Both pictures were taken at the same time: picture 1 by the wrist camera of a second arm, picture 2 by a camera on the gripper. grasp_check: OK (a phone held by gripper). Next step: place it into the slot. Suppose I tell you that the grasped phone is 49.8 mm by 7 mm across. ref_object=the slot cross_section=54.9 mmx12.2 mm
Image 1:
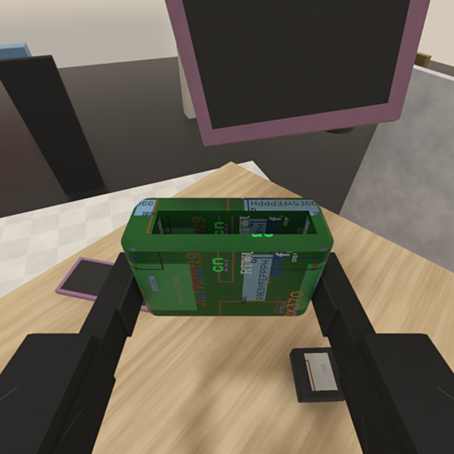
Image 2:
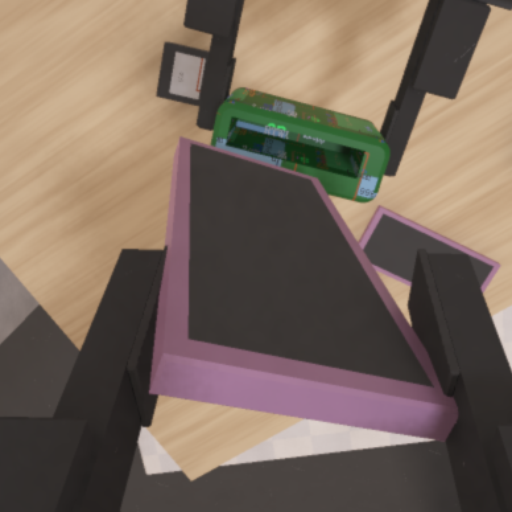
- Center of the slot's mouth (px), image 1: (233, 221)
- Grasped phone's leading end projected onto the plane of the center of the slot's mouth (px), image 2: (254, 145)
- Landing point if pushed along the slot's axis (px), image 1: (278, 215)
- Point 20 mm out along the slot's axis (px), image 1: (235, 171)
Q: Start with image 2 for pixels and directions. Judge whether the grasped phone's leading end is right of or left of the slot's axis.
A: Left
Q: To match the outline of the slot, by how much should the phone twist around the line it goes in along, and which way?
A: Anticlockwise, 6°.
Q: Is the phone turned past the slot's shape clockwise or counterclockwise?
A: clockwise
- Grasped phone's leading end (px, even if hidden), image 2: (247, 166)
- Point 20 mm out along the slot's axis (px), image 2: (294, 161)
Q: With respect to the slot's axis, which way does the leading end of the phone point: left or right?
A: Left
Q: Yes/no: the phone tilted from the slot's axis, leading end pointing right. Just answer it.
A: No
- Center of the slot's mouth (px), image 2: (295, 148)
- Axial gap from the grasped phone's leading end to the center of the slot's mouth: 31 mm
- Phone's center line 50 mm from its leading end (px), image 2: (265, 226)
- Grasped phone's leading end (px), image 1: (293, 130)
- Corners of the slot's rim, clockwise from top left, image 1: (158, 210), (308, 210), (317, 234), (151, 234)
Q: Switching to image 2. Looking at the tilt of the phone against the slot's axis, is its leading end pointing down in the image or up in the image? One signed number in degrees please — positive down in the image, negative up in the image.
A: -3
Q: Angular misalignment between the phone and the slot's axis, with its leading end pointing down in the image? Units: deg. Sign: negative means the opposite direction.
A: -3
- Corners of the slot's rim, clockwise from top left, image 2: (231, 116), (365, 150), (356, 179), (225, 145)
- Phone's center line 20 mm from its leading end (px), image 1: (291, 43)
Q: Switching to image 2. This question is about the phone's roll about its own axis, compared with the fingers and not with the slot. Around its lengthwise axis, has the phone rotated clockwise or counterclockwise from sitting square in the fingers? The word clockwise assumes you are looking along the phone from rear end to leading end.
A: Clockwise
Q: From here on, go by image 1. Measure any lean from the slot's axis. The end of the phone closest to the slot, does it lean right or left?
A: It leans right.
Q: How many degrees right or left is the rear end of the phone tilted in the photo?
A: 11° left.
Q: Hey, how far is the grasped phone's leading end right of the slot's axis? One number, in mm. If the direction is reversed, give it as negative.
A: 15
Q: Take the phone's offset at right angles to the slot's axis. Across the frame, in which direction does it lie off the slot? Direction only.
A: right
